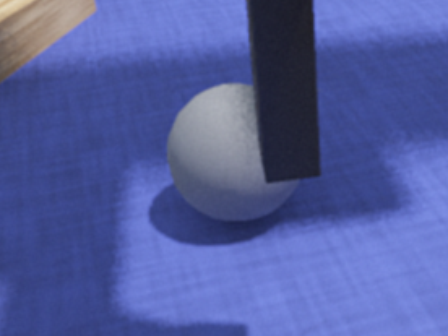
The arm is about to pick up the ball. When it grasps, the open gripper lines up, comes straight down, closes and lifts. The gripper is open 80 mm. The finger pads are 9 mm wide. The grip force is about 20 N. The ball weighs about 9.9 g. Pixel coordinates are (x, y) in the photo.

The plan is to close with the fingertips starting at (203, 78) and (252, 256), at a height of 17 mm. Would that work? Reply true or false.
true
